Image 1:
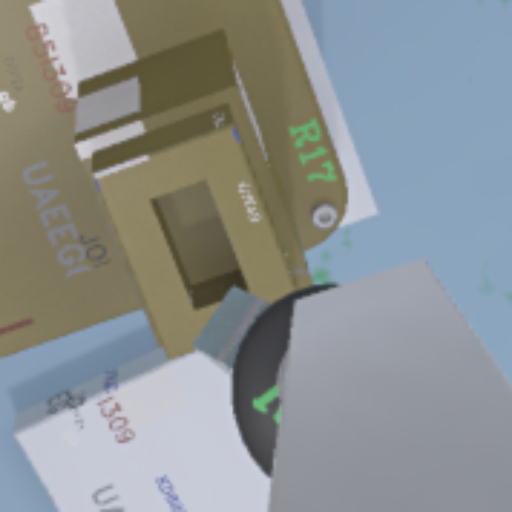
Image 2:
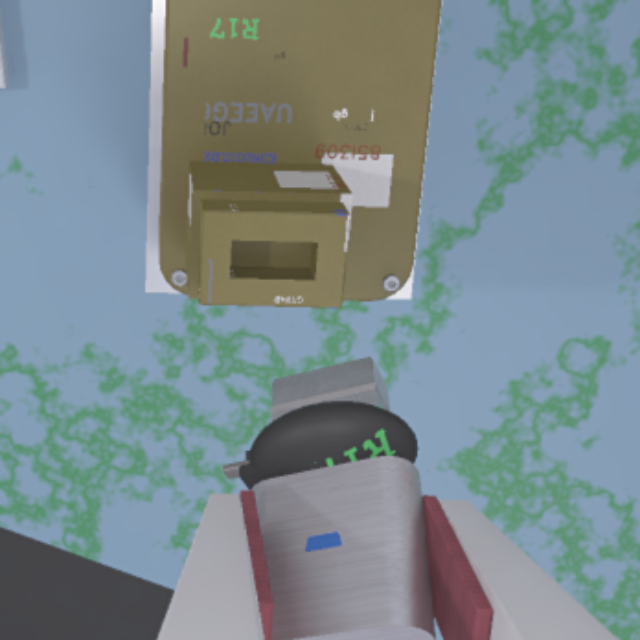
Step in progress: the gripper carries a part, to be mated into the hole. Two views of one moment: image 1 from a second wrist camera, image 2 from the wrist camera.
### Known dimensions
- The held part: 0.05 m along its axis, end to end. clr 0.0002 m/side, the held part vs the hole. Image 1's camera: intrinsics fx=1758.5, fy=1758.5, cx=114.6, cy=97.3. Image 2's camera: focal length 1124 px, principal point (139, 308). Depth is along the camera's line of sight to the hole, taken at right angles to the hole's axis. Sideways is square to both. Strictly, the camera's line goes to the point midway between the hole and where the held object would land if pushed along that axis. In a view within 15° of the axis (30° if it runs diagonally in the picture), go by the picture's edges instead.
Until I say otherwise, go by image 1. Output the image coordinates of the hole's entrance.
(200, 245)
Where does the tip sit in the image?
(260, 355)
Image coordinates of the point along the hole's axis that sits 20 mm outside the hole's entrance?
(207, 304)
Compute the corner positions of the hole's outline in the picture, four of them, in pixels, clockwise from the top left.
(149, 199), (206, 179), (249, 291), (194, 310)
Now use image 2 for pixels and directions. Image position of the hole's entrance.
(273, 260)
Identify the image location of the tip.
(329, 381)
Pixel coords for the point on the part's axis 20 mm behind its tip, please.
(333, 478)
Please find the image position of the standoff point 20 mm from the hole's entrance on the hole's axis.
(283, 289)
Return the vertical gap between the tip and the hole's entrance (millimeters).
50.2
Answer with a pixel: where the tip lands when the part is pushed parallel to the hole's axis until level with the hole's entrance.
(296, 290)
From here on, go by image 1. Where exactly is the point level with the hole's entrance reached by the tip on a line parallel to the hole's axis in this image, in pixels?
(230, 198)
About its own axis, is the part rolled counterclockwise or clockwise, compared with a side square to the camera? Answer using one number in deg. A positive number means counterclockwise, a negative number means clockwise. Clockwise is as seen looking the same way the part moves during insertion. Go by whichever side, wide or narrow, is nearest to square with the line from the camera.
-9
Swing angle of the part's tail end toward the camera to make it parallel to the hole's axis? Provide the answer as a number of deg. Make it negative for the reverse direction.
-2
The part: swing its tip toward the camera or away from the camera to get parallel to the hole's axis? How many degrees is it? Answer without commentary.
2 degrees toward
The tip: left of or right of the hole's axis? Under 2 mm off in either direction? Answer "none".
Right
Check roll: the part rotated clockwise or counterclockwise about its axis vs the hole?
Counterclockwise
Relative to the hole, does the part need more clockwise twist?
Yes.
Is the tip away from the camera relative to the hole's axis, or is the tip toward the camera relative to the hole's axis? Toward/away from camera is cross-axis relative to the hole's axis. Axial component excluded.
Toward
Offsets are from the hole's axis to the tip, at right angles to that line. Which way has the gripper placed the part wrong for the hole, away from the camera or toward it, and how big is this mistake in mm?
Toward the camera, 6.5 mm.
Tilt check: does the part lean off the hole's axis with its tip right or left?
Left
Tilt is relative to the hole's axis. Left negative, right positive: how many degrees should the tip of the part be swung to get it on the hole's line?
28°
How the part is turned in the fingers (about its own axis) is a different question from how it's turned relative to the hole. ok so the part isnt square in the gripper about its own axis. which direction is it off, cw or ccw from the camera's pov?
ccw
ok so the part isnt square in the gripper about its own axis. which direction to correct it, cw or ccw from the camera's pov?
cw
